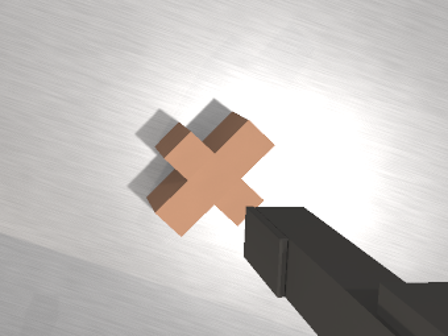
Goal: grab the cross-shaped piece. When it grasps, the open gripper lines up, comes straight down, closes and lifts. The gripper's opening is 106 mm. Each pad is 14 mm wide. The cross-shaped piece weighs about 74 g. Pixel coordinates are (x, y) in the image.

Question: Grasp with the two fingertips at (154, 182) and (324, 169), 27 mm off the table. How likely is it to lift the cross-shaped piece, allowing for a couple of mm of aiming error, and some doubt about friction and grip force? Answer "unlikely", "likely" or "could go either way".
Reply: could go either way
